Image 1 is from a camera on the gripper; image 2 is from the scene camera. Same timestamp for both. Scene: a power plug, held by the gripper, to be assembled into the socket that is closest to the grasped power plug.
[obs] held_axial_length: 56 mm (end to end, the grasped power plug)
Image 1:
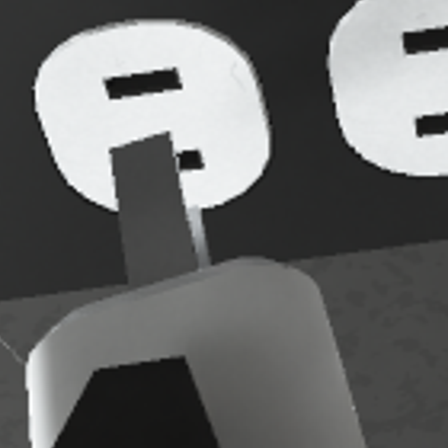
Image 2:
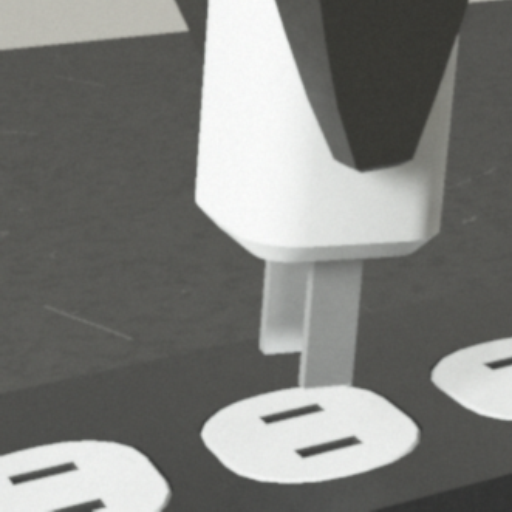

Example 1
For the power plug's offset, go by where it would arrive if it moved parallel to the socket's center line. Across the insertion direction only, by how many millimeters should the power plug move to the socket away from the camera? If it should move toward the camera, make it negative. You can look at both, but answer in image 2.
-0.8 mm
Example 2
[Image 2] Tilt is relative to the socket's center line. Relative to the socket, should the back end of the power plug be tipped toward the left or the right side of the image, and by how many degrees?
Toward the left side, 10 degrees
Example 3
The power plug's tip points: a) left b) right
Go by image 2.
a
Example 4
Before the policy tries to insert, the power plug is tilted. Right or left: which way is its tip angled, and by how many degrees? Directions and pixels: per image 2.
Left, 10 degrees
